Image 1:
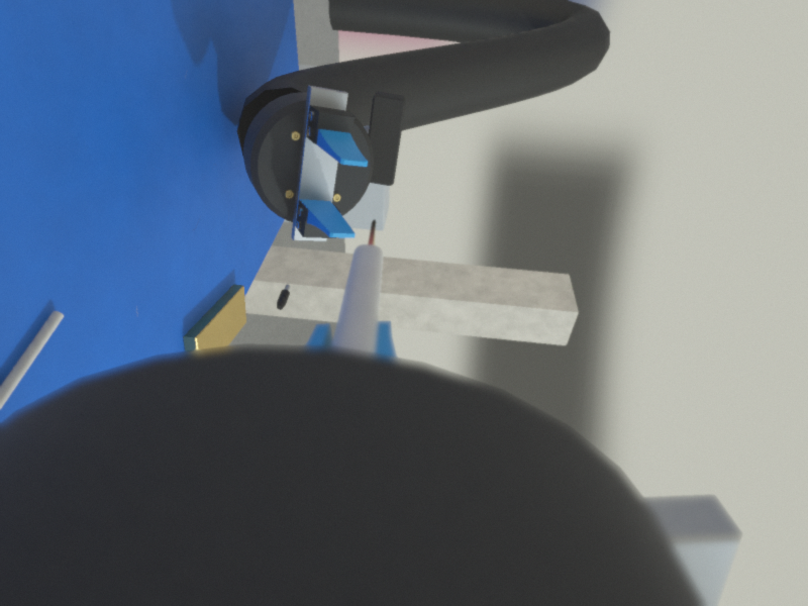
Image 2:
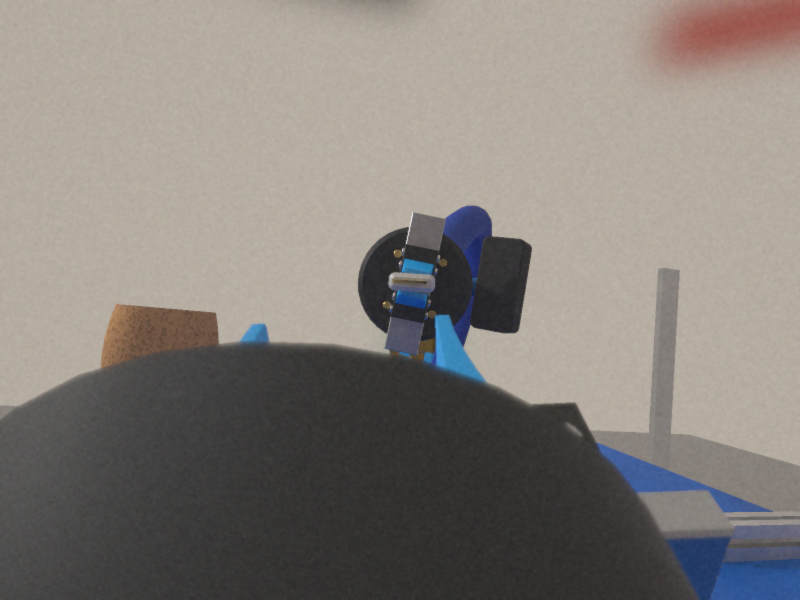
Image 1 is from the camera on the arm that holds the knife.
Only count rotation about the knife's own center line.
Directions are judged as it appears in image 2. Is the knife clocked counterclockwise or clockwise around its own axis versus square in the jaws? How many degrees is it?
Counterclockwise, 8°
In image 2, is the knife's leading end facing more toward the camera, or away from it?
Toward
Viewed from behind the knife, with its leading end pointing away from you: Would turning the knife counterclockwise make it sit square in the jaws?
Yes
